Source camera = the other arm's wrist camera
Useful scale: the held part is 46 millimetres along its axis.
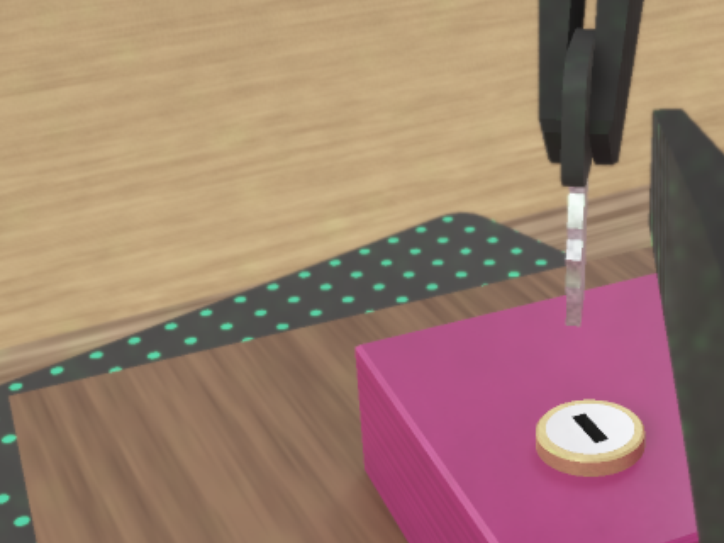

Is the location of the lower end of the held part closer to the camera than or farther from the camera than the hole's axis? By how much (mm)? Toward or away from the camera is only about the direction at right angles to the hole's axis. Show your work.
Leading end at (573, 322), hole at (590, 428)
Gap along the axis ≈ 17.9 mm
Pushed straight in, it lands at (574, 421)
Its miss has a component of 7.1 px farther from the camera
Scale that way ≈ 3.54 px/mm
Offset = 7.1 / 3.54 = 2.0 mm
Final answer: 2.0 mm farther

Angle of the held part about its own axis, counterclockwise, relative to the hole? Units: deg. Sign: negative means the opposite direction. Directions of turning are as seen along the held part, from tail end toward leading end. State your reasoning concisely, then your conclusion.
Across its leading end, its midline runs from (566, 321) to (581, 322)
Matched to the hole, that would run from (567, 323) to (580, 320)
So it's rolled about 33° clockwise
Final answer: -33

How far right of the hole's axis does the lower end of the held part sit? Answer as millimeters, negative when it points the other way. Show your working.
Leading end at (573, 322), hole at (590, 428)
Gap along the axis ≈ 17.9 mm
Pushed straight in, it lands at (574, 421)
Its miss has a component of 15.0 px left
Scale that way ≈ 6.3 px/mm
Offset = 15.0 / 6.3 = 2.4 mm
Final answer: -2.4
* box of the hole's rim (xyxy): [571, 413, 609, 443]
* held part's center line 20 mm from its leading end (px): (577, 204)
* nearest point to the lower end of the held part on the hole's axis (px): (589, 328)
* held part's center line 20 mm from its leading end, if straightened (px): (572, 203)
